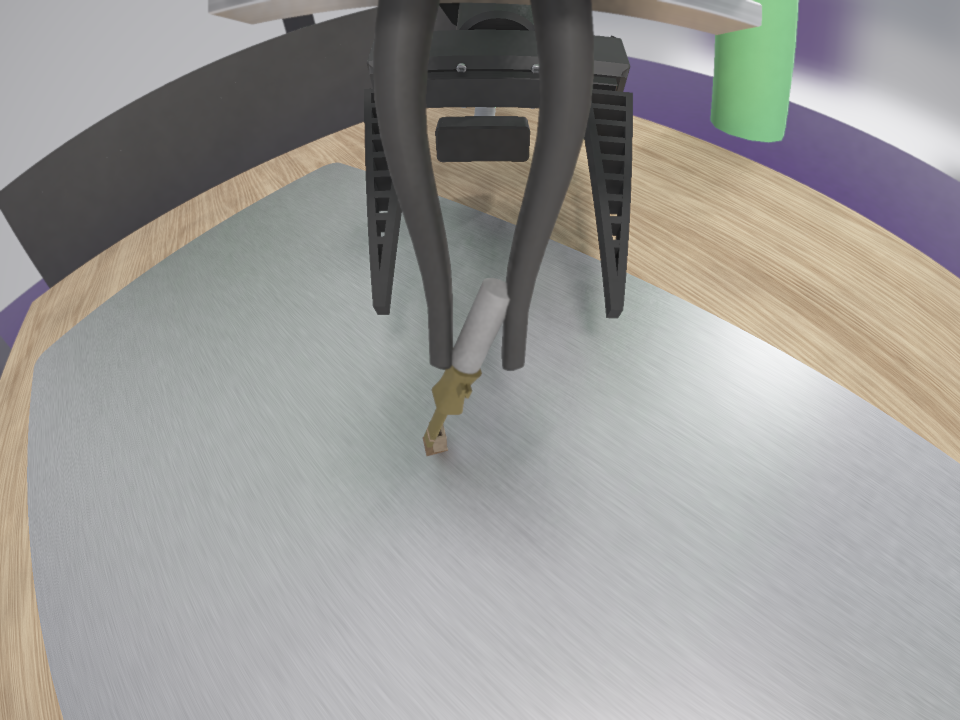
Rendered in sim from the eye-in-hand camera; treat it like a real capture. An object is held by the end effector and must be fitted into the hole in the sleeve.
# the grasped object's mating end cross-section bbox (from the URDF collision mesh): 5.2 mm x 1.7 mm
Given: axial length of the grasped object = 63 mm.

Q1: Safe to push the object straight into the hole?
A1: Not yet. Tilt the object's back end 20 degrees left and 2 degrees to the near side, pivoting on its tip. Shift the object 3.7 mm right and 5.7 mm to the far side. Then push it straight in.
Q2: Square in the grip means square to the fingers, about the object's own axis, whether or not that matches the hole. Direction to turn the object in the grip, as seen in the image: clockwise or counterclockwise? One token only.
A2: clockwise
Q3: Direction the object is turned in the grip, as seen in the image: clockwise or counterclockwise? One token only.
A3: counterclockwise
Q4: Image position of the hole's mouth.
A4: (437, 429)
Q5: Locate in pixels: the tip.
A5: (427, 441)
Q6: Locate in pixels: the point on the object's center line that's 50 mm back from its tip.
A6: (481, 326)
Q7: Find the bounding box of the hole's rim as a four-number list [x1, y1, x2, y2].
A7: [432, 422, 442, 436]
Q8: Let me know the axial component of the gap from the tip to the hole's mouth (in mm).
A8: 1.3 mm
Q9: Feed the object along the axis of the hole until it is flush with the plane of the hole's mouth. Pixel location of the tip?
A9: (427, 443)
